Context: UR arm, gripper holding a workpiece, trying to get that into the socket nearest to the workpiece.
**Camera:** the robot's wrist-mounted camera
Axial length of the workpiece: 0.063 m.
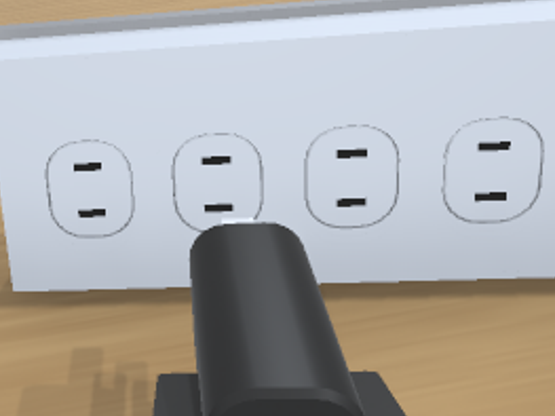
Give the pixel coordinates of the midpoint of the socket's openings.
(217, 184)

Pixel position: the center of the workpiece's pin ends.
(238, 249)

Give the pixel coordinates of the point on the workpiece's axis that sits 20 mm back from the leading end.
(249, 303)

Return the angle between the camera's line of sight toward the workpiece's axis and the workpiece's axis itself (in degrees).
29 degrees

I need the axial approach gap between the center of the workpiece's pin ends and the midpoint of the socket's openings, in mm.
35.2 mm

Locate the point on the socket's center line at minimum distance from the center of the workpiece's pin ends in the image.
(230, 256)

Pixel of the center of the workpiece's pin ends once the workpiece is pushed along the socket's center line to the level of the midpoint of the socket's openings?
(223, 178)

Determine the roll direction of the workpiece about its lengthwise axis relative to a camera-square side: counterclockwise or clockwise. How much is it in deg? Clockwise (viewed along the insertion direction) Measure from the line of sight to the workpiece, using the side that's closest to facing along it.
Clockwise, 8 degrees

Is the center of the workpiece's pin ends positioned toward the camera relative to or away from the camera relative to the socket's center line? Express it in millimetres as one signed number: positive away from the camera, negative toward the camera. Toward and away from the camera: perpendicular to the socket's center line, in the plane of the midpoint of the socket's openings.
-1.4

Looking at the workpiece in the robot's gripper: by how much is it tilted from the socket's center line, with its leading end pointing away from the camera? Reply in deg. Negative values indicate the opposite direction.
0

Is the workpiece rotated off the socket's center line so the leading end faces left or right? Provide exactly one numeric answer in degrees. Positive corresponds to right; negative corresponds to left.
0

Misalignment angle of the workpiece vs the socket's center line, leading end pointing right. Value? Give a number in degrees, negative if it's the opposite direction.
0
